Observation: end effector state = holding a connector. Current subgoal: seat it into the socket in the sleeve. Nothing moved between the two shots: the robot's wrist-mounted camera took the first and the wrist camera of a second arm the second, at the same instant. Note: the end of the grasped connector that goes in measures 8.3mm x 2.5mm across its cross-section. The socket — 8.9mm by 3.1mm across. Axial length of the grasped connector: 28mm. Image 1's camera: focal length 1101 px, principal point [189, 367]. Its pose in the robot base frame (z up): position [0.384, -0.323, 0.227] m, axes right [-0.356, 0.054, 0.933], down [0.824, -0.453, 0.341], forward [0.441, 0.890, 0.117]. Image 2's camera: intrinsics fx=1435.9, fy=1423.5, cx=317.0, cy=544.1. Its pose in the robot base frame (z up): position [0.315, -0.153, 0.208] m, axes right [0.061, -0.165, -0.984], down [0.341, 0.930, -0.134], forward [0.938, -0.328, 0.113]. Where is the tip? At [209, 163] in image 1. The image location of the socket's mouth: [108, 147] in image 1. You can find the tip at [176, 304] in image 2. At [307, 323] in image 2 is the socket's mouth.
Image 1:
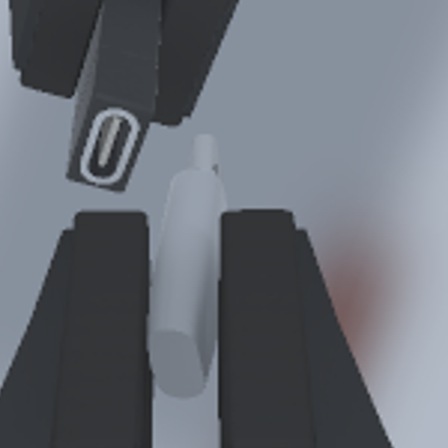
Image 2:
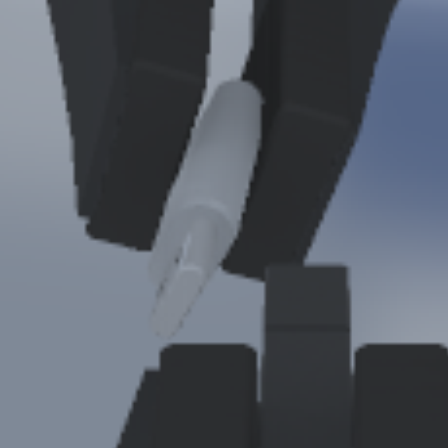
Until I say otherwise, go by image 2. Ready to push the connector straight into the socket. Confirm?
Not yet. Tilt the connector's rear end 6 degrees left, pivoting on its tip. Turn it 28 degrees clockwise, as seen from its rear end. Shift the connector 11 mm right and 1 mm farther from the camera. Then push it straight in.

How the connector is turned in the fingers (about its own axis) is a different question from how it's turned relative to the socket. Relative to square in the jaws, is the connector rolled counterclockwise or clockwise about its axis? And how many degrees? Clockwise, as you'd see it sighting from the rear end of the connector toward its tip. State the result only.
9 degrees counterclockwise

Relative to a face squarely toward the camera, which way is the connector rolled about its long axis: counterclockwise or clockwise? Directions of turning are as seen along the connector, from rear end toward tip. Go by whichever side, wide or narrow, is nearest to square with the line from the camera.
Counterclockwise
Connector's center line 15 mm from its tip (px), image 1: [193, 262]
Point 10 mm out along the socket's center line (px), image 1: [102, 213]
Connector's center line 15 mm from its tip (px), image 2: [205, 200]
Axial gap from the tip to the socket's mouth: 0 mm
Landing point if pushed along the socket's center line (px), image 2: [176, 306]
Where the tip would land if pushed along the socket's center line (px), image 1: [209, 161]

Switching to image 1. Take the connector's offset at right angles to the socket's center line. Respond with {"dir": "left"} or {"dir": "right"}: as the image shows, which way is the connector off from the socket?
{"dir": "right"}

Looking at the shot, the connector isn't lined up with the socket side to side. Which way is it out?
Right
